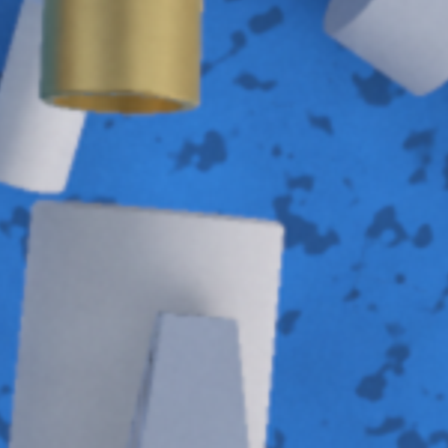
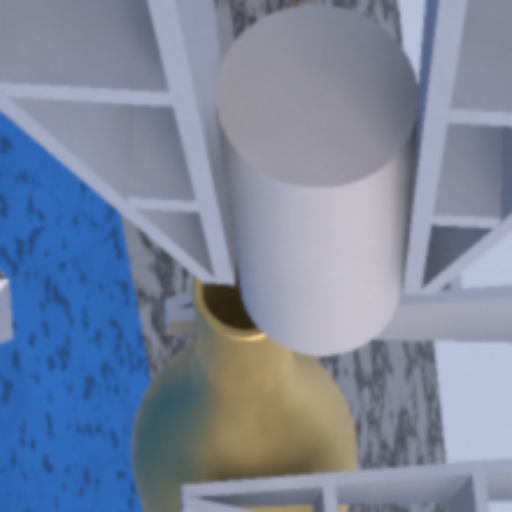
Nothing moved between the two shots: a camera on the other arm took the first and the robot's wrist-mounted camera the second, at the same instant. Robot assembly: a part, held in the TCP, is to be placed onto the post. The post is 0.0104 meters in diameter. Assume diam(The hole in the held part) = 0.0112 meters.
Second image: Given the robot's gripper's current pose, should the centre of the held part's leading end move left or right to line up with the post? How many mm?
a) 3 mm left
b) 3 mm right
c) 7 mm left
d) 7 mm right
c

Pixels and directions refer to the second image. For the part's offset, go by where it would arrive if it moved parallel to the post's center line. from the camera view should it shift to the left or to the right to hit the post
to the left
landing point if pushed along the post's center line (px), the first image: (162, 90)
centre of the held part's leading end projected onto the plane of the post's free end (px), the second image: (317, 312)

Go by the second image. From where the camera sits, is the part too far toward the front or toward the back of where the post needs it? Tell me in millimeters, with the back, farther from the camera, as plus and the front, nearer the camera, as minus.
-2 mm

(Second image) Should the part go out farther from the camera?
Yes

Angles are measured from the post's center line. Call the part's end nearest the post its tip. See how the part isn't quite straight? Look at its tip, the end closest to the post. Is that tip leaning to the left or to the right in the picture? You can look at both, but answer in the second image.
Right

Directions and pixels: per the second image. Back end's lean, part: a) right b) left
b

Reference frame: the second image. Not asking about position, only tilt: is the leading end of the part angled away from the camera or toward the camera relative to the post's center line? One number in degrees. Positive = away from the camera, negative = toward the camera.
-3
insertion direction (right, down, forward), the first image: [0.03, -0.99, 0.11]
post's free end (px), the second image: (244, 289)
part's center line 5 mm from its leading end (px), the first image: (150, 294)
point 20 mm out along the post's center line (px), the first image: (107, 415)
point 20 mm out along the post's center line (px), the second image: (243, 196)
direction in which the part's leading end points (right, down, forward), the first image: [0.09, -0.99, 0.06]
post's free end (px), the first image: (119, 104)
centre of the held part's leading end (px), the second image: (321, 281)
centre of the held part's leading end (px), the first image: (158, 212)

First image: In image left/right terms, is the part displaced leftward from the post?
No

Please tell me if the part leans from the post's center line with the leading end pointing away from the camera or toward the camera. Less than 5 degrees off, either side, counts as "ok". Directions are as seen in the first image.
ok

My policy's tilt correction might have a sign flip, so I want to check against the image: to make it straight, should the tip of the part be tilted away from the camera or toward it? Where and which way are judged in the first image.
The tip should be tilted away from the camera.
